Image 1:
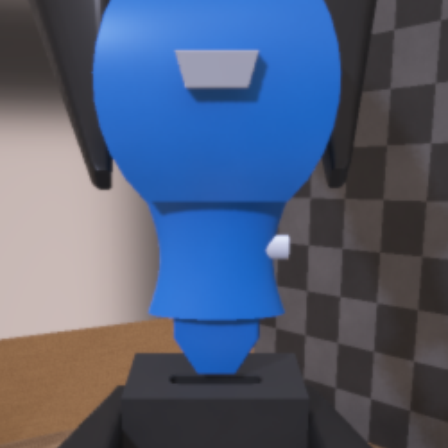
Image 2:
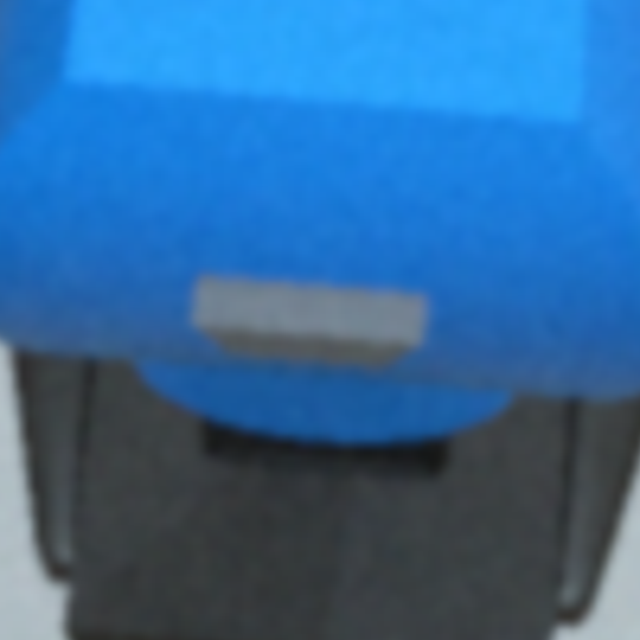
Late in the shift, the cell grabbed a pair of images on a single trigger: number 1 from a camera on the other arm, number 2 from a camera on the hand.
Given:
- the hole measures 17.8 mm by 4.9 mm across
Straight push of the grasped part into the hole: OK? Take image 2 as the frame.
Yes. It's lined up and straight, so push it straight in.

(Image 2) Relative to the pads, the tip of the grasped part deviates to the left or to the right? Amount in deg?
0°

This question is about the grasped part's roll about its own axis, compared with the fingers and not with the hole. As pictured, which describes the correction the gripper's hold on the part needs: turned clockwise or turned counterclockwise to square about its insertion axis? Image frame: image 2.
It needs to be turned counterclockwise.

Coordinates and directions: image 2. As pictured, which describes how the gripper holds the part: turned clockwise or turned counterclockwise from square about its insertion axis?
It's held turned clockwise from square.
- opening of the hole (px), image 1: (215, 378)
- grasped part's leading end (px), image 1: (216, 372)
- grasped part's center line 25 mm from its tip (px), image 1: (216, 243)
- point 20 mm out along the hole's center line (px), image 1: (215, 277)
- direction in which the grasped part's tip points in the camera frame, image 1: [0.00, 0.93, 0.36]
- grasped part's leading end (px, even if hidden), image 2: (323, 425)
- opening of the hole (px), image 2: (324, 437)
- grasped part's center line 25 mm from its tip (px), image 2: (327, 297)
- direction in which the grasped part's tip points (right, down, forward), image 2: [-0.03, 0.43, 0.90]
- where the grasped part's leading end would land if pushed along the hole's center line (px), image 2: (323, 432)
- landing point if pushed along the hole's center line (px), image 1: (216, 379)
